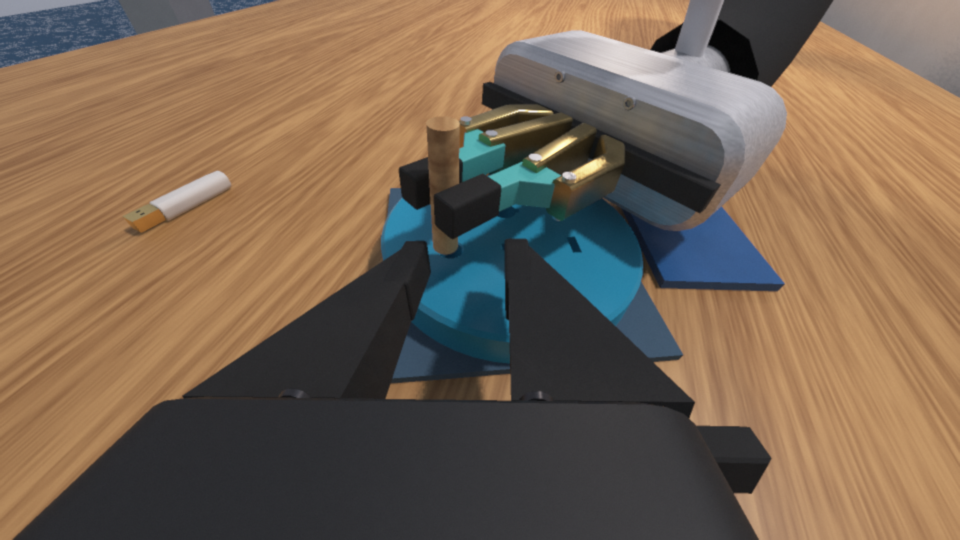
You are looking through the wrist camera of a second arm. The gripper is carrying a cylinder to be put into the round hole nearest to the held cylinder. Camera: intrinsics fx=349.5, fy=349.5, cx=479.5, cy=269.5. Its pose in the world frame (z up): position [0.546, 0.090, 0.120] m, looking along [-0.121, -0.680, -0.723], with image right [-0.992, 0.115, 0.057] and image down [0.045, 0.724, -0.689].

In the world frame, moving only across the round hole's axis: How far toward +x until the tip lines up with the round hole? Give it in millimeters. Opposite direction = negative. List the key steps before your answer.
Move to the right ≈ 2.0 mm, along [-1.00, 0.04, 0.00]
Move further from the camera ≈ 7.4 mm, along [-0.04, -1.00, 0.00]
x: 2.0 × -1.0 + 7.4 × -0.04 = -2.3 mm
So: -2.3
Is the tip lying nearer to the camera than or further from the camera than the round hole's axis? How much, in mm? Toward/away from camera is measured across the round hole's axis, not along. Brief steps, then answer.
Tip at [445, 245], round hole at [450, 249]
Gap along the axis ≈ 8.7 mm
Pushed straight in, it lands at [445, 261]
Its miss has a component of 12.5 px nearer to the camera
Scale that way ≈ 1.69 px/mm
Offset = 12.5 / 1.69 = 7.4 mm
So: nearer, 7.4 mm
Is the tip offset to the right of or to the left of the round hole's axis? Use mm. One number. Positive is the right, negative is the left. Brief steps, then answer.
Tip at [445, 245], round hole at [450, 249]
Gap along the axis ≈ 8.7 mm
Pushed straight in, it lands at [445, 261]
Its miss has a component of 4.8 px to the left
Scale that way ≈ 2.44 px/mm
Offset = 4.8 / 2.44 = 2.0 mm
So: -2.0
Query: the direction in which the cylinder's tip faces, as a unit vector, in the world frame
[0.00, 0.00, -1.00]
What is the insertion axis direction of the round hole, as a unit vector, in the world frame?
[0.00, 0.00, -1.00]
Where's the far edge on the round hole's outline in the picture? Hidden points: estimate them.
[450, 241]
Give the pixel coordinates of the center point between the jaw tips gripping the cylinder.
[424, 203]
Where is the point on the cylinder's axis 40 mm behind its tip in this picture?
[443, 148]
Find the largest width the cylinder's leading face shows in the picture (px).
25 px
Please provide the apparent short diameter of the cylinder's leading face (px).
17 px
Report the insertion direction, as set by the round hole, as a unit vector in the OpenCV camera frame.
[-0.06, 0.69, 0.72]
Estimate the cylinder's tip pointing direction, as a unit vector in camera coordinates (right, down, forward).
[-0.06, 0.69, 0.72]
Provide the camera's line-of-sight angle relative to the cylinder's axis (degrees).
47 degrees
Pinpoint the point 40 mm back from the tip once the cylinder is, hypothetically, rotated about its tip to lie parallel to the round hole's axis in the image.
[443, 148]
